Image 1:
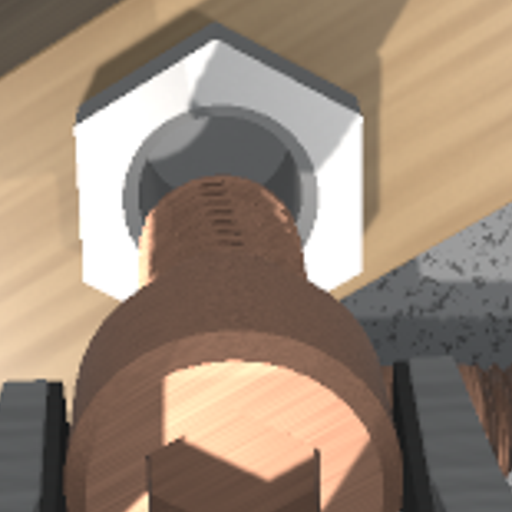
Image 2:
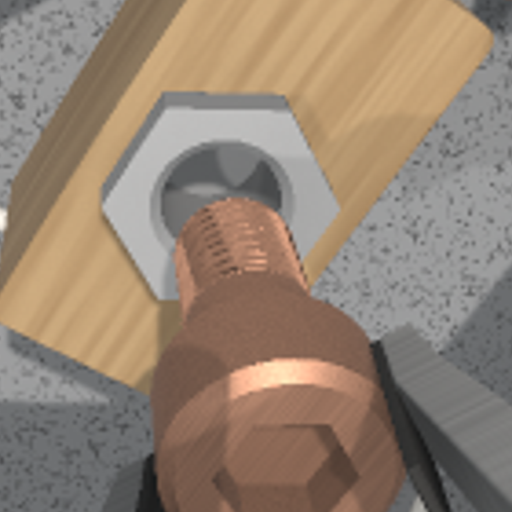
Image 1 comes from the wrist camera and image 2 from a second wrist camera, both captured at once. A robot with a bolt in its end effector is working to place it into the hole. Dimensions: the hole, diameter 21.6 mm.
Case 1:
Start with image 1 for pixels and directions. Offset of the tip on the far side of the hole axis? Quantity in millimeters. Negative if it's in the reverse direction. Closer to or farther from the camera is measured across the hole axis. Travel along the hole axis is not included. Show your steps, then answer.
Image 1: tip at [221, 249], hole at [220, 201]
Image 2: tip at [233, 250], hole at [222, 207]
Let g be the gap along the axis, d the offset away from image 1's camera, and s the offset to the right in image 1
s ≈ -0.3 mm
In image 1 it looks 5.8 mm out along the axis: 0.34 g + 0.94 d = 5.8
In image 2 it looks 7.2 mm out along the axis: 0.42 g - 0.87 d + 0.26 s = 7.2
Solving: g = 17.2 mm, d = -0.1 mm
=> -0.1
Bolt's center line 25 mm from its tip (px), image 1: [225, 332]
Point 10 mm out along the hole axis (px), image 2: [227, 232]
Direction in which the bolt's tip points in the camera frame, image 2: [-0.14, -0.55, 0.82]
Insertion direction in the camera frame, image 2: [-0.14, -0.55, 0.82]
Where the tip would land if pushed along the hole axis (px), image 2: [223, 207]
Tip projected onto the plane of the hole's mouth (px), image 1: [218, 201]
